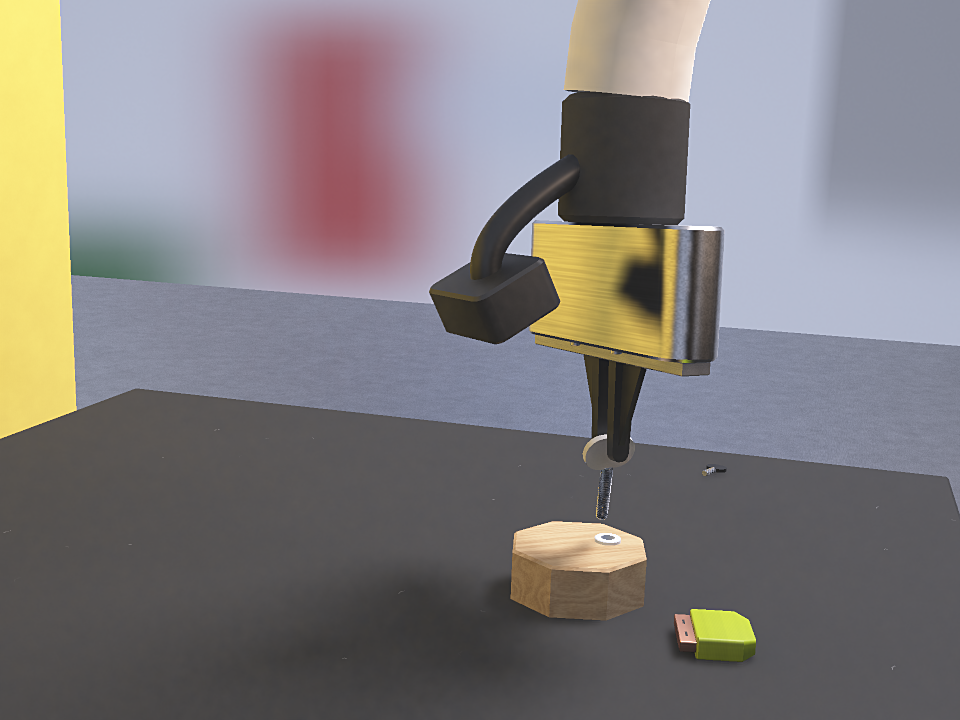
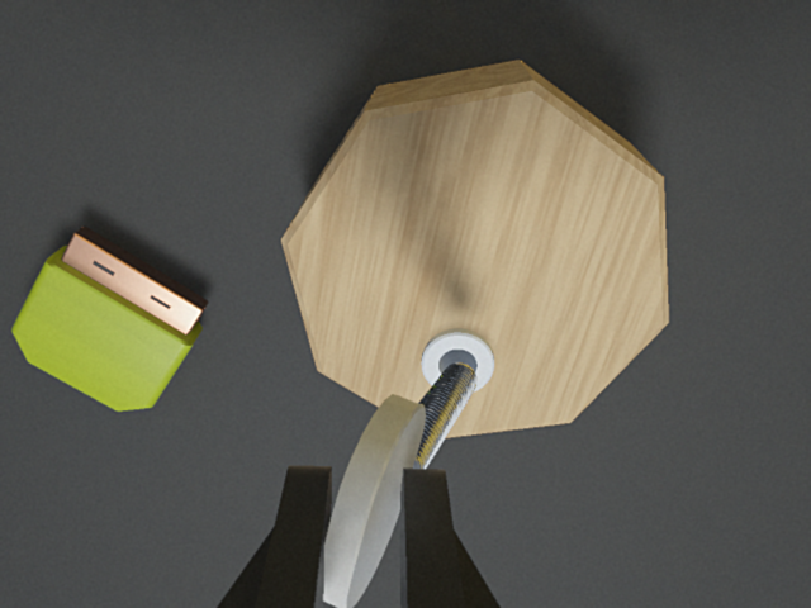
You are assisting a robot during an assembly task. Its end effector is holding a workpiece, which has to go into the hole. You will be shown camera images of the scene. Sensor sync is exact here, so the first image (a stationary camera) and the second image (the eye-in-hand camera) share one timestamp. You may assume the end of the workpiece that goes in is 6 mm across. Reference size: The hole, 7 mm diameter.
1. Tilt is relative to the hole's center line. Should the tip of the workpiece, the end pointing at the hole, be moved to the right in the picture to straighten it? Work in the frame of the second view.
No
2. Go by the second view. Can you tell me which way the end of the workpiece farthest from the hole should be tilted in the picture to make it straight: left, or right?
Right
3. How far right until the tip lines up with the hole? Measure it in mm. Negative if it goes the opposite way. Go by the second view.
-0.4
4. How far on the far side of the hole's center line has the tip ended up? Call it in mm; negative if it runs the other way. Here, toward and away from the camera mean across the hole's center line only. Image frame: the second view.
-4.5
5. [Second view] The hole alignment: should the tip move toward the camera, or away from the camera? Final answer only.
away
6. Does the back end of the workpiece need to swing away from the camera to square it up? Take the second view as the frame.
Yes
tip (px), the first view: (601, 516)
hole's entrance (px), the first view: (607, 537)
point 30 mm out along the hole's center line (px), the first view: (611, 479)
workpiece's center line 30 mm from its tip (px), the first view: (607, 466)
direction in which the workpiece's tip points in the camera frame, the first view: [-0.03, 0.86, 0.51]
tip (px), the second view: (460, 378)
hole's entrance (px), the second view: (457, 365)
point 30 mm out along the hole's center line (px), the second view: (460, 474)
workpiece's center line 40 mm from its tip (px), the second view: (368, 508)
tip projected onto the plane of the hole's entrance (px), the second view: (459, 343)
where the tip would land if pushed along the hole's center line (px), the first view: (600, 538)
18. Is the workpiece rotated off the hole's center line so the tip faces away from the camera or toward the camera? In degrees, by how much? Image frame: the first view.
away, 18°
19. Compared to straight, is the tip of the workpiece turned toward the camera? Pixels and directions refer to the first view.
No
